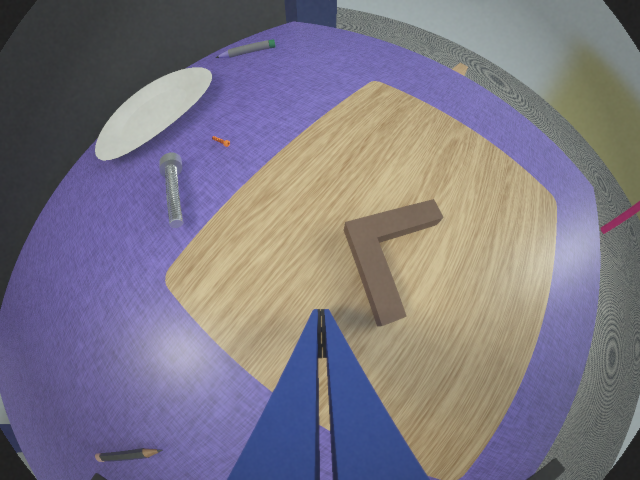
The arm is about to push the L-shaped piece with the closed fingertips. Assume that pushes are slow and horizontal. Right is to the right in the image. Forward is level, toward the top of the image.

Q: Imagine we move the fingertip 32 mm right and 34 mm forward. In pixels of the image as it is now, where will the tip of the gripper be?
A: (372, 265)

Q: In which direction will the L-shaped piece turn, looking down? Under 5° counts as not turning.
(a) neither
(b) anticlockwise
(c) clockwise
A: a

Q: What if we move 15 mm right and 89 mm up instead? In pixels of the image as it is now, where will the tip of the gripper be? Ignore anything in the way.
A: (387, 302)
